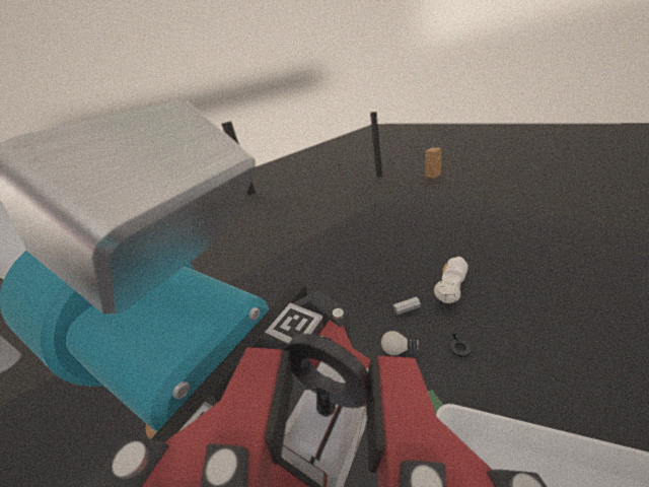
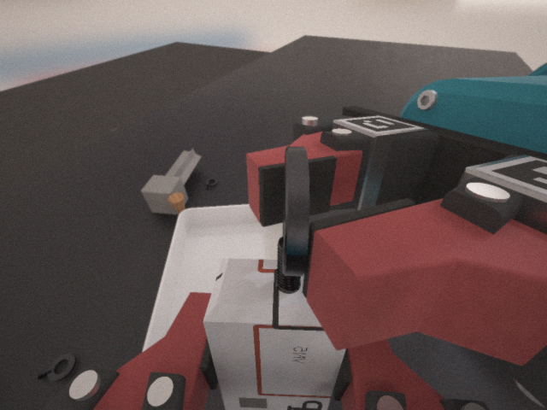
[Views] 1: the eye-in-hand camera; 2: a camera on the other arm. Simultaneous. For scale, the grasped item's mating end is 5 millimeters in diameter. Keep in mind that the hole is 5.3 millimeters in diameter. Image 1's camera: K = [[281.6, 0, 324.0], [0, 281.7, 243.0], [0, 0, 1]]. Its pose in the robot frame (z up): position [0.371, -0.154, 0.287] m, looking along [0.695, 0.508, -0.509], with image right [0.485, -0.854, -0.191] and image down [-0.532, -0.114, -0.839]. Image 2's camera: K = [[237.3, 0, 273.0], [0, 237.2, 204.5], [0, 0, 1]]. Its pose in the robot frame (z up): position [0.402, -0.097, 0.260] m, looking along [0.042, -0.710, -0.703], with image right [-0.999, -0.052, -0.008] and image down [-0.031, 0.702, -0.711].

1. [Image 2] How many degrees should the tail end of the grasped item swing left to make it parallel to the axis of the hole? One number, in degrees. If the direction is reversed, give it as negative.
0
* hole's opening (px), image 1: (325, 406)
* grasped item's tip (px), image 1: (325, 406)
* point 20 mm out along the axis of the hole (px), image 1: (326, 366)
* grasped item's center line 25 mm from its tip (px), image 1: (326, 354)
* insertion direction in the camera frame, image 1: [-0.01, 0.79, 0.61]
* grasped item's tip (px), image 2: (288, 282)
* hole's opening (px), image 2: (288, 283)
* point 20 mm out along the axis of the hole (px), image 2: (292, 201)
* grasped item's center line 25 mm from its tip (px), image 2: (294, 173)
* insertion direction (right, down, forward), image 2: [0.00, 0.85, 0.52]
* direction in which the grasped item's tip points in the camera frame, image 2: [-0.01, 0.85, 0.53]
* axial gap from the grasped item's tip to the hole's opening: 0.2 mm
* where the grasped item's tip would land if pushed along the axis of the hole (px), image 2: (288, 283)
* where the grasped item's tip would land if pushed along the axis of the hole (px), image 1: (325, 406)
